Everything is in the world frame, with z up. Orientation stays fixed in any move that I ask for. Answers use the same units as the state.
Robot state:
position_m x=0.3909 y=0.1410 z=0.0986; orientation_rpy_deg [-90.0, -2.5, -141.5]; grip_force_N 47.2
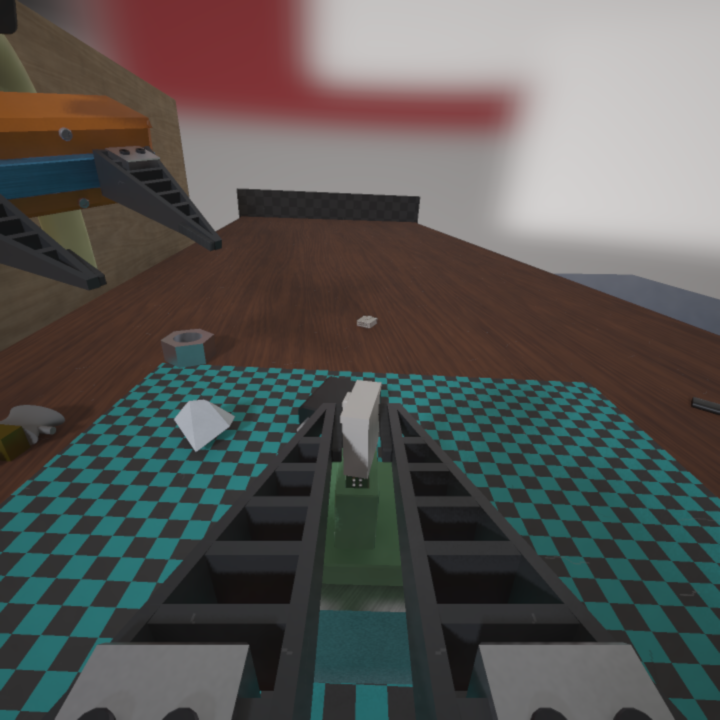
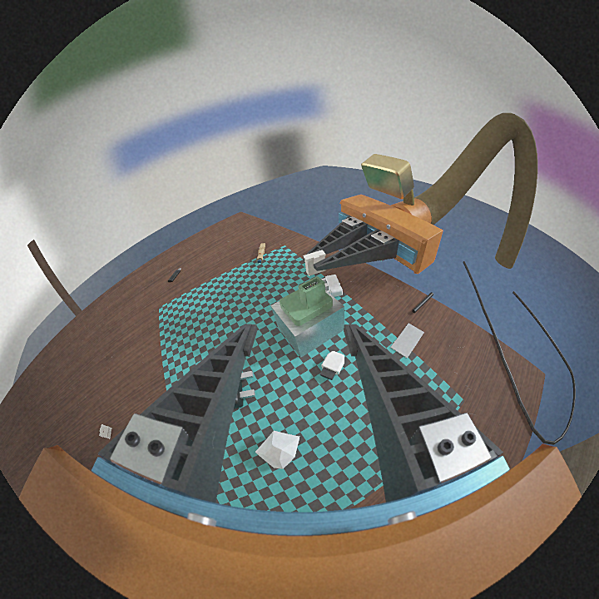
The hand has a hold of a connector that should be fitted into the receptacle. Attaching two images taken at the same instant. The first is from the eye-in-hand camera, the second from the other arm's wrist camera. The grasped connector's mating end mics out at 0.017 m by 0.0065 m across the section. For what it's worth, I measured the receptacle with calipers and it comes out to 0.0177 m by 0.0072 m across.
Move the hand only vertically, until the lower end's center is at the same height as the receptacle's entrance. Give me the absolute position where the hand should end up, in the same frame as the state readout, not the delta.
x=0.3909 y=0.1410 z=0.0880
